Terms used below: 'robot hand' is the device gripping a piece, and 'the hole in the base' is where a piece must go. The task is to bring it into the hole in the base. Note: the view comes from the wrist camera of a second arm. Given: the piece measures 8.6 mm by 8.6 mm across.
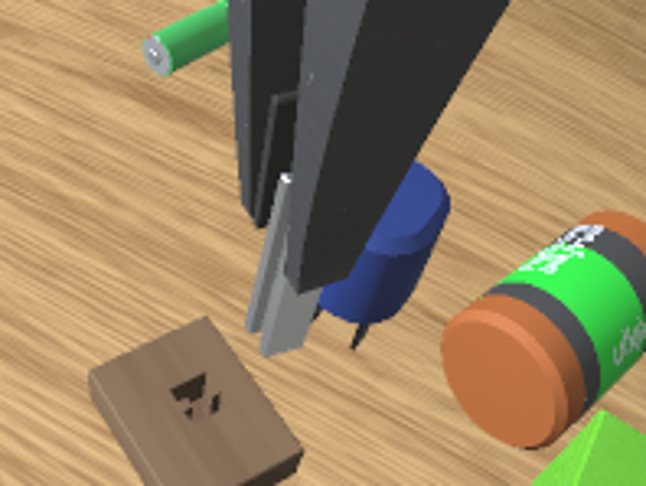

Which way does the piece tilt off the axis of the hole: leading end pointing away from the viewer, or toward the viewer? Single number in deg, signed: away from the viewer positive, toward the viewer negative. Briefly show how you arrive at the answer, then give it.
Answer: If it were straight, the piece would be seen about 35° from end-on
It's seen about 42° from end-on
Its top leans 42 - 35 = 7° away from the viewer, so its leading end points toward the viewer
=> -7

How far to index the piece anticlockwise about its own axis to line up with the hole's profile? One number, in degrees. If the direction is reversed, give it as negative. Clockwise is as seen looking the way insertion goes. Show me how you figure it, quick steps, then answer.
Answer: Across its leading end, its midline runs from (253, 343) to (292, 332)
Matched to the hole, that would run from (255, 345) to (290, 330)
So it's rolled about 8° clockwise
=> 8

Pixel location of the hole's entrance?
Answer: (199, 397)

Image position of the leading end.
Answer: (273, 337)

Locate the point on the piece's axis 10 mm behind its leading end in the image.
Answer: (282, 303)

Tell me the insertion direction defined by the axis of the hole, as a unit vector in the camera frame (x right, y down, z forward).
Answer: [-0.07, 0.51, 0.86]

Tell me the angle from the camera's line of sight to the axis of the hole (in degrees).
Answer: 30°

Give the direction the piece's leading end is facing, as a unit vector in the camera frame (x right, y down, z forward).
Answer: [-0.12, 0.61, 0.79]

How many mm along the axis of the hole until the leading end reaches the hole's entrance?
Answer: 26.2 mm

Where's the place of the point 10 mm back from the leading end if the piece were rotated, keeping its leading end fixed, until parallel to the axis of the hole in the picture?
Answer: (280, 307)

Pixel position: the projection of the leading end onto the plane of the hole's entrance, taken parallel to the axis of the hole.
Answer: (255, 402)
